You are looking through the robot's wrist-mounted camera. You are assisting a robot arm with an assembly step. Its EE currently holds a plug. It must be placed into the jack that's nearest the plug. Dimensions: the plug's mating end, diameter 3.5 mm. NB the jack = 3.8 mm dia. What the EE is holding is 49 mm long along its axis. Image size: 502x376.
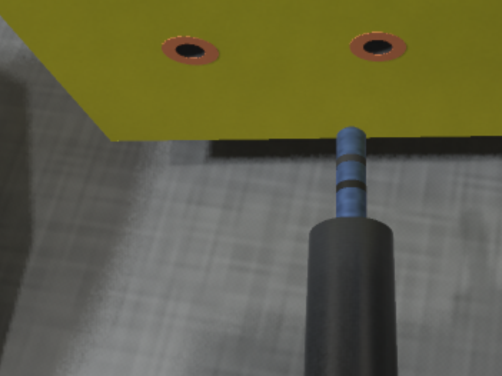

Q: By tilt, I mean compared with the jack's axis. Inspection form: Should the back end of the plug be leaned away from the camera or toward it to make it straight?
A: The back end should be leaned 10° away from the camera.
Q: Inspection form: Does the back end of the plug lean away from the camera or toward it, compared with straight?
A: The back end leans 10° toward the camera.
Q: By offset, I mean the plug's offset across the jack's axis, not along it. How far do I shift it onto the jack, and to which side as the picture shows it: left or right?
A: 3.1 mm to the right
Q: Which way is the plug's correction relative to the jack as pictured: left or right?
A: Right
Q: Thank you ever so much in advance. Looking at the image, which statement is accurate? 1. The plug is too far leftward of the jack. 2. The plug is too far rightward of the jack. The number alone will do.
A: 1
